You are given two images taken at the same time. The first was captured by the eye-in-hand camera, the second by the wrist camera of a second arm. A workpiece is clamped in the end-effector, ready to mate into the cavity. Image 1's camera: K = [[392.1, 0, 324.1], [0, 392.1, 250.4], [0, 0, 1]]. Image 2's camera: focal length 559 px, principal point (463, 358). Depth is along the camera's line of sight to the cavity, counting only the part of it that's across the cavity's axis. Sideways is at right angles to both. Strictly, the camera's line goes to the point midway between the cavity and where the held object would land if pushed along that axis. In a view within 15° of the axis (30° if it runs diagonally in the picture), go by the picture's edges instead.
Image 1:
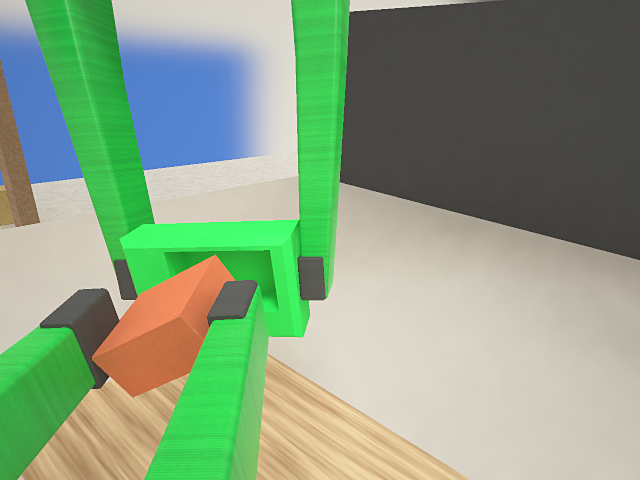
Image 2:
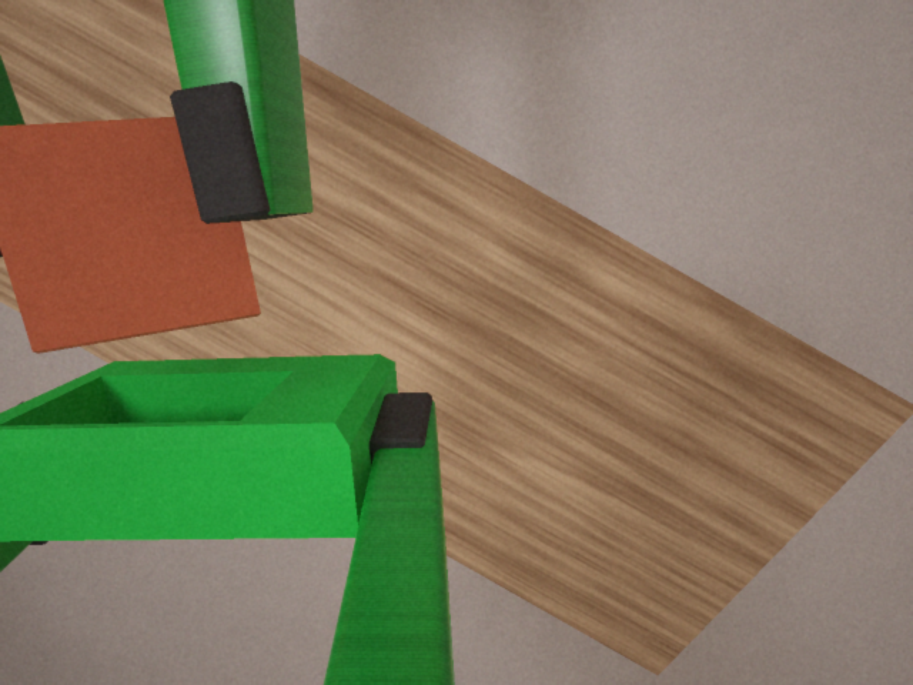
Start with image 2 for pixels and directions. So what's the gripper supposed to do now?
Tilt the workpiece's rear end 3° right and 6° toward the camera, pivoting on its leading end. Roll it 24° clockwise, as seen from its rear end. Shift the workpiece 4.4 mm away from the camera. Then guide it straight in.

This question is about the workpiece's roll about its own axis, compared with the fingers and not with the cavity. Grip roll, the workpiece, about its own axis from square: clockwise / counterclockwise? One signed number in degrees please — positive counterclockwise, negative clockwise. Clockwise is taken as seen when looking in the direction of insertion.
+24

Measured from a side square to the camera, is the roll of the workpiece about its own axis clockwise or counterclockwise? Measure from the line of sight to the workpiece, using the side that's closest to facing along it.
Clockwise

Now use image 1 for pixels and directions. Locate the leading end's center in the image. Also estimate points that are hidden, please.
(193, 293)

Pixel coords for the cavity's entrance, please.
(222, 282)

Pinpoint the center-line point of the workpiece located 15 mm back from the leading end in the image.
(174, 326)

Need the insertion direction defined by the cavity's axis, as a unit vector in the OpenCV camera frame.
[0.14, -0.41, 0.90]

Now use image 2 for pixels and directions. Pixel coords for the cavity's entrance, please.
(161, 395)

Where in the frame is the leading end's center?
(161, 328)

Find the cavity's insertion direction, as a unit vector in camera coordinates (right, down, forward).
[0.04, 0.96, 0.28]

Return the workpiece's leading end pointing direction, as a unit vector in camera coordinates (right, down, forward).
[0.14, 0.97, 0.21]

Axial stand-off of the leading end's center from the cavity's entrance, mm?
11.4 mm

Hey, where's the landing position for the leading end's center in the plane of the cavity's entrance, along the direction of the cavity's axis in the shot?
(176, 401)

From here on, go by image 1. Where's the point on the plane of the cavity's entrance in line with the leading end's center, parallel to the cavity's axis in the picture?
(209, 274)
